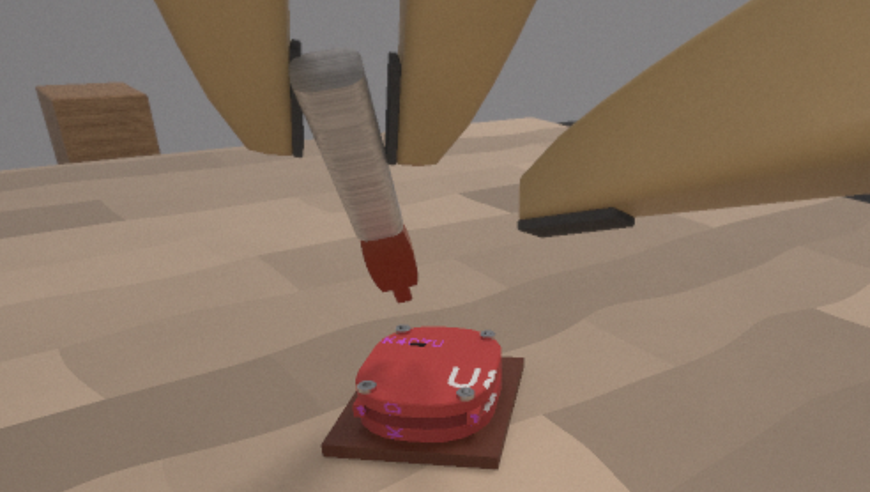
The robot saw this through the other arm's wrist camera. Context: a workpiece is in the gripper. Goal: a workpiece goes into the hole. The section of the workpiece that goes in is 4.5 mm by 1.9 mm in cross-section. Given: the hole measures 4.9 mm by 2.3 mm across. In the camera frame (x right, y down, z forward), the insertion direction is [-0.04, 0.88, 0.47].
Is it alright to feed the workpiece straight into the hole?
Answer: Not yet. Swing the workpiece's tail end 8° right and 31° away from the camera, pivoting on its tip. Twist it 20° clockwise, as seen from its tail end. Shift the workpiece 2.8 mm right and 4.9 mm away from the camera. Then slide it straight in.
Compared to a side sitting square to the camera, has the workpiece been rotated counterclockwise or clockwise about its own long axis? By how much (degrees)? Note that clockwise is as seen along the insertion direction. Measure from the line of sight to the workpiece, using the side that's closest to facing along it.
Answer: Can't tell exactly from this view: probably between 22° clockwise and 25° counterclockwise. A closer look or another angle would help.
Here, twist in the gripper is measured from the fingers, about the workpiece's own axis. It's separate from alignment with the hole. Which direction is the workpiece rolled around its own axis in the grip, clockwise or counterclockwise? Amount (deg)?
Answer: Can't tell exactly from this view: probably between 13° clockwise and 34° counterclockwise. I'd look again from closer, or from another side.
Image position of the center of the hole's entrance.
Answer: (418, 344)
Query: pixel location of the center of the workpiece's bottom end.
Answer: (404, 299)
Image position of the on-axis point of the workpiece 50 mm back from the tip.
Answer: (356, 159)
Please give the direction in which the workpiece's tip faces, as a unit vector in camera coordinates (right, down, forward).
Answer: [-0.01, 0.50, 0.86]
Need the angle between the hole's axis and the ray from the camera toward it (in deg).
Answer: 63°
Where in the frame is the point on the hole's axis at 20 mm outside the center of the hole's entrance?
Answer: (413, 278)
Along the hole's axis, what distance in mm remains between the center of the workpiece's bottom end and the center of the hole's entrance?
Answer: 16.2 mm
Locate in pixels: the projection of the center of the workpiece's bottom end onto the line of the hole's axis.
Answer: (414, 291)
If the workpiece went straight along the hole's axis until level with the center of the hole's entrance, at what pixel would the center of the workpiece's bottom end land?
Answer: (408, 353)
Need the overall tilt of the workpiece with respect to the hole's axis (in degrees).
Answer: 32°
